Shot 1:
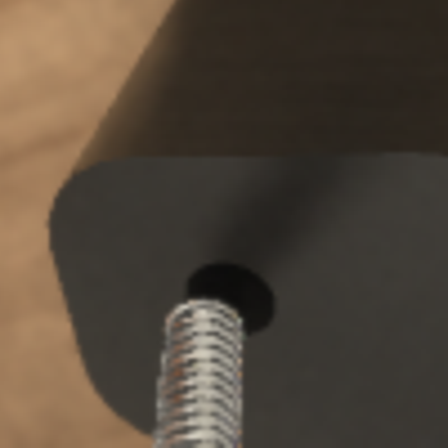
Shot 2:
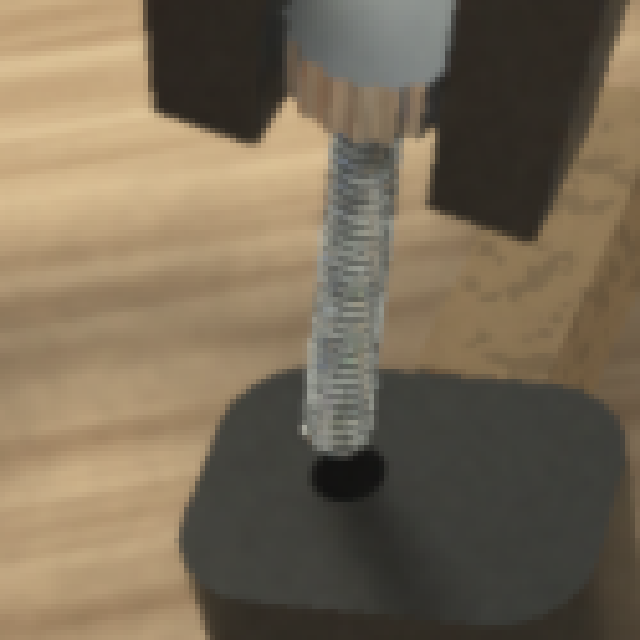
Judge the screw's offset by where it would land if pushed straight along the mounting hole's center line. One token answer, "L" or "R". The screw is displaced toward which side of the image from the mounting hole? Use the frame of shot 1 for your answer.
L

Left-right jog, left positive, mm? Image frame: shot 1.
-1 mm

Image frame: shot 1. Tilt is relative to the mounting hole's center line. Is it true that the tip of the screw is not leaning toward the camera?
Yes

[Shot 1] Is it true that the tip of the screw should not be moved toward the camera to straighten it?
No

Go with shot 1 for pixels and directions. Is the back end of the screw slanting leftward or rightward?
It slants rightward.
